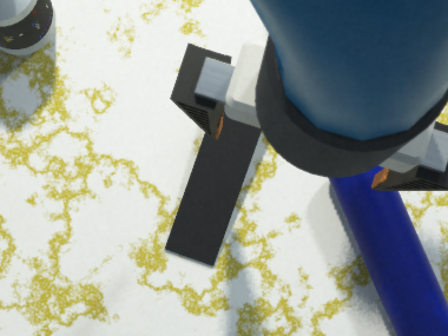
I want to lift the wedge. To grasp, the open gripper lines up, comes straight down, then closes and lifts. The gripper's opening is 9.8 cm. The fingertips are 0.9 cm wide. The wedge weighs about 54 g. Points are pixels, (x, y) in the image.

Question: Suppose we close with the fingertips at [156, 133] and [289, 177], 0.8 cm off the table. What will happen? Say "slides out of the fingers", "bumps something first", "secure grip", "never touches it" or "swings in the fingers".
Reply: secure grip
